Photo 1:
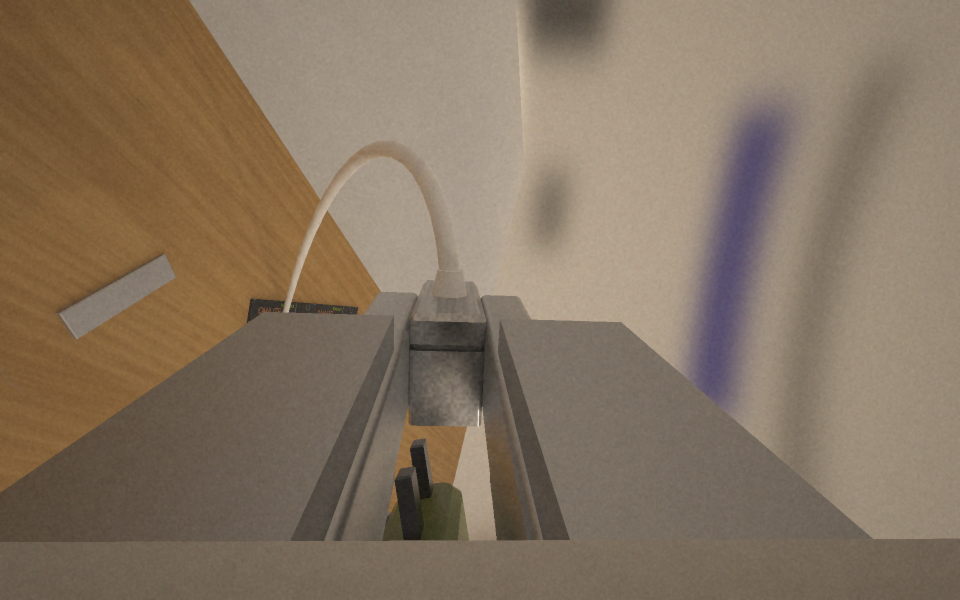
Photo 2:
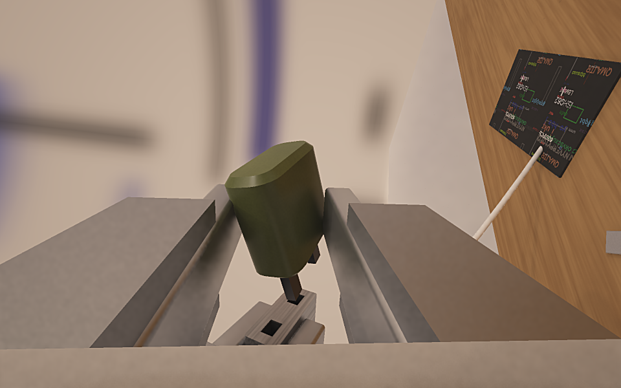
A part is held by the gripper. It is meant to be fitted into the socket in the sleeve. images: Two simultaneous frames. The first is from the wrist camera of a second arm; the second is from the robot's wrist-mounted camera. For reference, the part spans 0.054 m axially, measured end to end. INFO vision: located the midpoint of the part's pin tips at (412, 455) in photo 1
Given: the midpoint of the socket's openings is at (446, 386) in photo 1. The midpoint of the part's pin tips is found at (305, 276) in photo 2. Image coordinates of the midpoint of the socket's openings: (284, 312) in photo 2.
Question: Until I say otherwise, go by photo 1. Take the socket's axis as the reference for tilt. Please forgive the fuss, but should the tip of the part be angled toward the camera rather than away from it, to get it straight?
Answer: Yes

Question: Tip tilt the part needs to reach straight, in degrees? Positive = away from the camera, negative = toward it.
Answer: -14°

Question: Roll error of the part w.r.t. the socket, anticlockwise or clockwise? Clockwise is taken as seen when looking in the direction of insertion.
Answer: Anticlockwise

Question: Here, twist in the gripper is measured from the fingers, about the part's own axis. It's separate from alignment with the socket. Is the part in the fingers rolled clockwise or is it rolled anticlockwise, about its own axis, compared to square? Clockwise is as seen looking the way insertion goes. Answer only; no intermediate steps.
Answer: Clockwise

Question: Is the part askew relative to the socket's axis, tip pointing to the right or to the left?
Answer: Left

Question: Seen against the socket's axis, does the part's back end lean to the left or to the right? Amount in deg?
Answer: 10° right

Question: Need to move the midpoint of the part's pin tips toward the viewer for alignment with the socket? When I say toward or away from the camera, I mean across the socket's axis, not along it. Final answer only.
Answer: Yes

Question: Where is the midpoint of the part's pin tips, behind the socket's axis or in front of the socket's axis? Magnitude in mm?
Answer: 2.0 mm behind
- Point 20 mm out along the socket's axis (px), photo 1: (444, 457)
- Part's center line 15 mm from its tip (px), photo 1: (420, 511)
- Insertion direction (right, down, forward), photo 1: [0.04, -0.98, -0.22]
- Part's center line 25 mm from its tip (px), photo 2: (291, 226)
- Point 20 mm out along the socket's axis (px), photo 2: (285, 273)
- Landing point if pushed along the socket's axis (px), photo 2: (303, 316)
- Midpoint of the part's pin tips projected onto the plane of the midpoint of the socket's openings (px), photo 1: (412, 383)
